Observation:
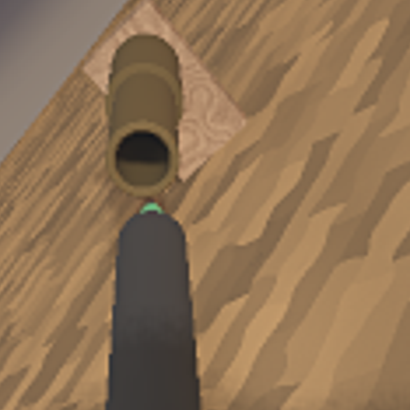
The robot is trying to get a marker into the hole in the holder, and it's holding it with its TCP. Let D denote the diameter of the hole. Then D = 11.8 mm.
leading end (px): [151, 203]
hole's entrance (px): [142, 161]
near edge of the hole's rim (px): [143, 132]
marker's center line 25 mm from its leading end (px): [152, 256]
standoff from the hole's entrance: 31.2 mm
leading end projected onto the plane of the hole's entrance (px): [152, 152]
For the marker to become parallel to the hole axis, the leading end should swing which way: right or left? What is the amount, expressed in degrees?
0°
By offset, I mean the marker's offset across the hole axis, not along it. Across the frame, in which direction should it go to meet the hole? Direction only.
left
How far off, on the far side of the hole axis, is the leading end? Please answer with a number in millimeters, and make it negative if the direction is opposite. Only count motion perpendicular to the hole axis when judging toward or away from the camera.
-1.9
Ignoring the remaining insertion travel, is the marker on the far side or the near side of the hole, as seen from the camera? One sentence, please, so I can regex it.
It is on the near side.
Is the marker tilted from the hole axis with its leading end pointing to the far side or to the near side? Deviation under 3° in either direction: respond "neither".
neither
